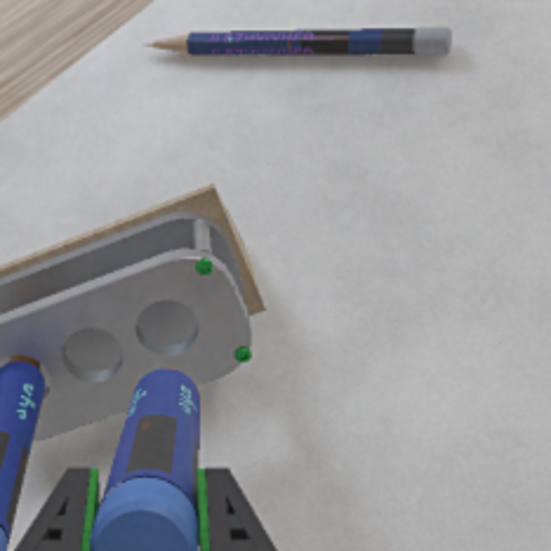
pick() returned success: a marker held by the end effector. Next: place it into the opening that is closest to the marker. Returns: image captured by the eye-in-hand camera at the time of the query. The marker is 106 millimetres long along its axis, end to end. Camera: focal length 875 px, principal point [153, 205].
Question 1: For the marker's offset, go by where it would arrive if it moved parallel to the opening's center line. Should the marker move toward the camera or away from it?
away

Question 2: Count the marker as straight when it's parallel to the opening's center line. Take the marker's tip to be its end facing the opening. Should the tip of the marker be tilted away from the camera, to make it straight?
No

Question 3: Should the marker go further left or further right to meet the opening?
left

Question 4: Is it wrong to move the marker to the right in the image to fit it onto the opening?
Yes

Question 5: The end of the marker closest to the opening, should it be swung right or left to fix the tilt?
It should be swung left.
